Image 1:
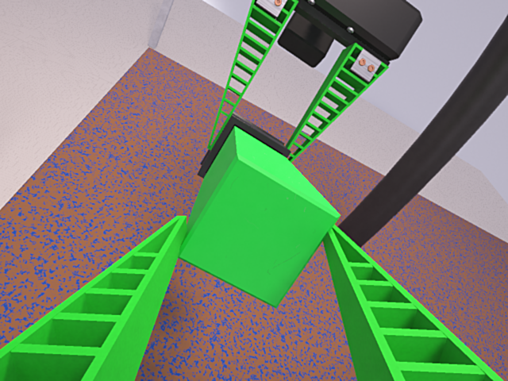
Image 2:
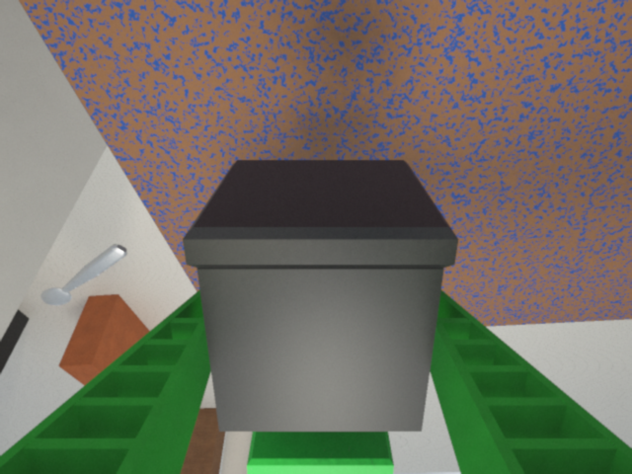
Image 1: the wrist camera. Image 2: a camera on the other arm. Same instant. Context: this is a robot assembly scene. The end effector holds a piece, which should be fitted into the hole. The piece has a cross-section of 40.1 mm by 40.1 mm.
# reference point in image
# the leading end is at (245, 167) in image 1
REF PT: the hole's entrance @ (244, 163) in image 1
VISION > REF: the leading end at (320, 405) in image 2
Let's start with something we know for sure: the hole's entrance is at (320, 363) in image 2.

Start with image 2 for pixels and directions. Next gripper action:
It's lined up and straight, so slide it straight in.

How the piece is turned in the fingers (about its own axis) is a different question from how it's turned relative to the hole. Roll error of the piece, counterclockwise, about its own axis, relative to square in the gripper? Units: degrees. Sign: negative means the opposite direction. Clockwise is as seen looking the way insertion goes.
-29
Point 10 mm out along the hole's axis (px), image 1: (244, 165)
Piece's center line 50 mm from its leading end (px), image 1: (248, 184)
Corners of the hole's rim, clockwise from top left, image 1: (234, 123), (282, 153), (253, 200), (205, 172)
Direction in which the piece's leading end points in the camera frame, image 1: [-0.07, -0.25, 0.97]
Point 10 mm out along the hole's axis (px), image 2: (320, 389)
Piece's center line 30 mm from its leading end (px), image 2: (320, 470)
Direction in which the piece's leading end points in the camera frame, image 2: [0.00, -0.90, -0.43]
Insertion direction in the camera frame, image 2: [0.00, -0.90, -0.43]
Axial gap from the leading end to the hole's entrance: 16.8 mm
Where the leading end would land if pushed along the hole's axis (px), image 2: (320, 363)
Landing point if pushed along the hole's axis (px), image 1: (244, 163)
